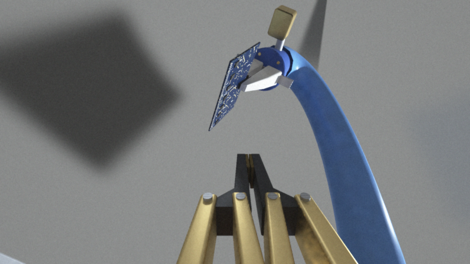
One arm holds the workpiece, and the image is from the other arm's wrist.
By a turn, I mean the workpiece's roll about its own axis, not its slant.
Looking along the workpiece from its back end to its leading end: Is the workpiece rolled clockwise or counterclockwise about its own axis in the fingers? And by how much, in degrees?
counterclockwise, 4.8 degrees
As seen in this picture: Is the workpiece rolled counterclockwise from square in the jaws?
no
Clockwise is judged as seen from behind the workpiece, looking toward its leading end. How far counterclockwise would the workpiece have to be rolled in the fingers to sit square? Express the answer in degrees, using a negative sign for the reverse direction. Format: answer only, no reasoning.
-4.8
